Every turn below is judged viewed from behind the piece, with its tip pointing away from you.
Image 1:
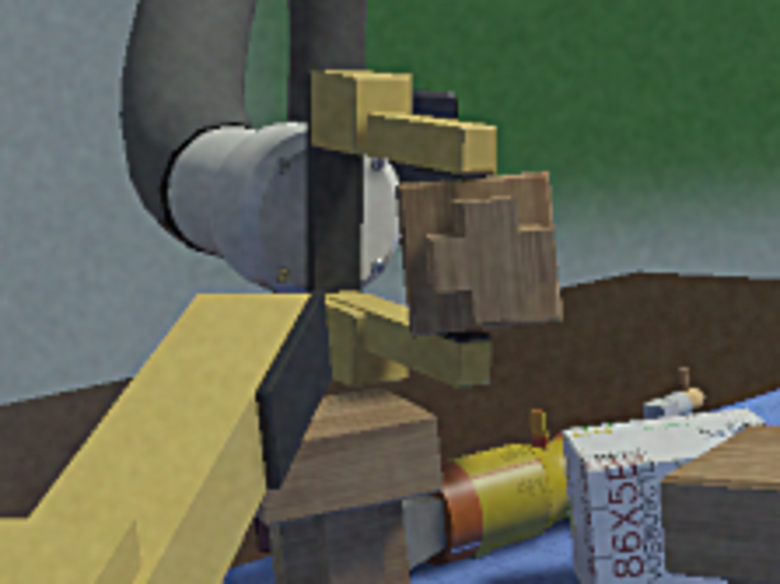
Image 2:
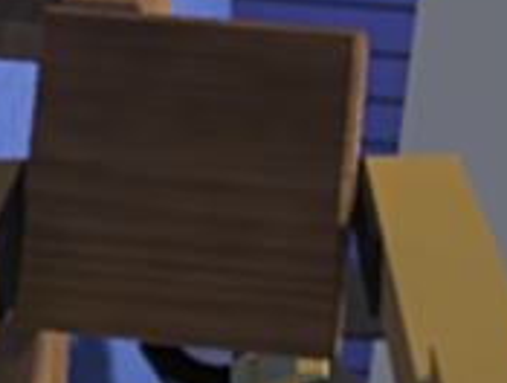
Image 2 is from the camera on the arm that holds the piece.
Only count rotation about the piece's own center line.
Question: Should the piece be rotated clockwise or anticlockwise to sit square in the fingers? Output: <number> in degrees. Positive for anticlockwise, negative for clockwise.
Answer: +6
